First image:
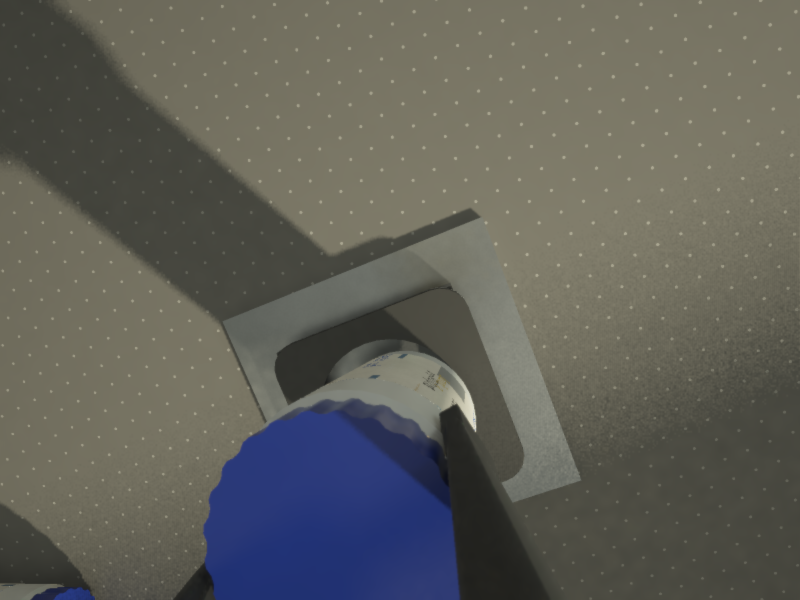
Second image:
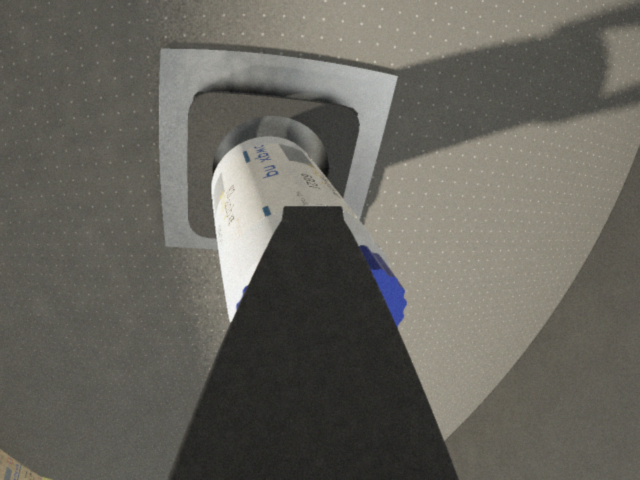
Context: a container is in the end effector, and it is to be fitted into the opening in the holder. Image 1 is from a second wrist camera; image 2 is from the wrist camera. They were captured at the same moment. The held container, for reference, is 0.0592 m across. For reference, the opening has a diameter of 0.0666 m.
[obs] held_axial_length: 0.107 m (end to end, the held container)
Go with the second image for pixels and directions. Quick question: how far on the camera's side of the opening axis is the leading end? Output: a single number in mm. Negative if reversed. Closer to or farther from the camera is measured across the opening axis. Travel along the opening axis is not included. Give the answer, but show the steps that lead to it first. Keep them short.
The second image: leading end at (264, 185), opening at (271, 172)
The first image: leading end at (406, 418), opening at (392, 412)
Let g be the gap along the axis, d the offset away from the second image's camera, and s the offset to the right in the second image
s ≈ -4.0 mm
In the second image it looks 6.9 mm out along the axis: 0.42 g + 0.91 d + 0.02 s = 6.9
In the first image it looks 1.1 mm out along the axis: 0.38 g - 0.63 d - 0.68 s = 1.1
Solving: g = 4.8 mm, d = 5.5 mm
So: -5.5
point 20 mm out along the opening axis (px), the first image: (388, 430)
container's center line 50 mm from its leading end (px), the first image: (385, 455)
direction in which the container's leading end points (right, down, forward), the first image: [0.16, 0.01, 0.99]
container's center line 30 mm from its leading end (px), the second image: (275, 212)
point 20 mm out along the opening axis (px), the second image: (272, 188)
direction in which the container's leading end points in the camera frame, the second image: [-0.30, -0.57, 0.77]
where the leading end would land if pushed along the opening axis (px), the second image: (264, 181)
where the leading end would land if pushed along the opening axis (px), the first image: (407, 414)
